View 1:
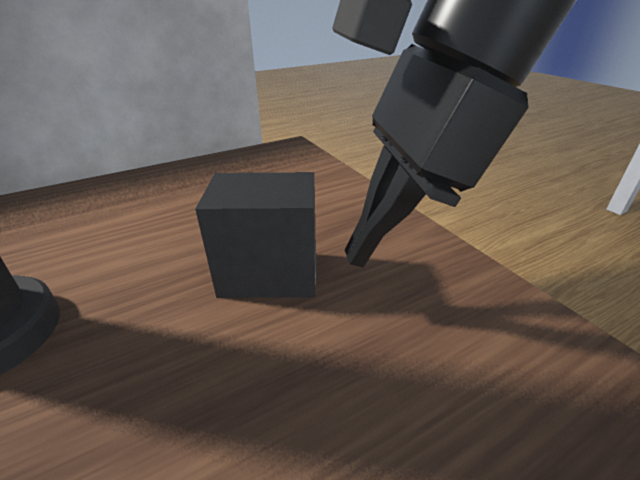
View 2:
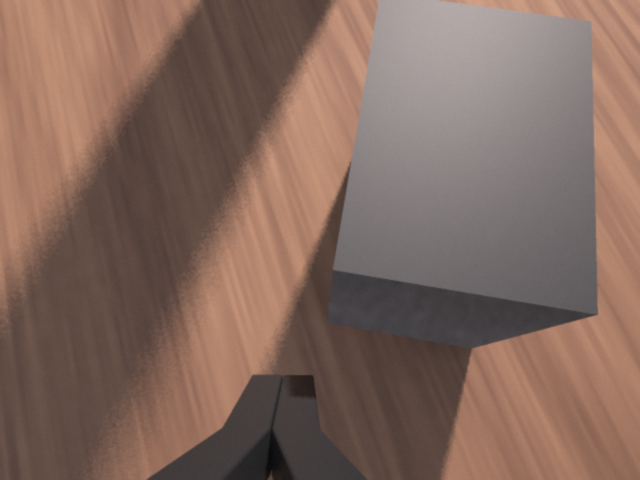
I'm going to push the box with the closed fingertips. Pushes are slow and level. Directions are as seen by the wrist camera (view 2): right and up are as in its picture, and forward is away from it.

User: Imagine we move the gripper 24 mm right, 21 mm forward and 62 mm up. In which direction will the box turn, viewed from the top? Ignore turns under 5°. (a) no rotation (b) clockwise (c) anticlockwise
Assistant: b

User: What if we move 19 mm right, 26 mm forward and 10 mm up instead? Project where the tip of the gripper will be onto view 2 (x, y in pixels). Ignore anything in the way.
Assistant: (345, 337)

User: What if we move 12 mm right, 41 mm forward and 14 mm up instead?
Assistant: (324, 317)

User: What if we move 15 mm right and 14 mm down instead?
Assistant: (336, 445)
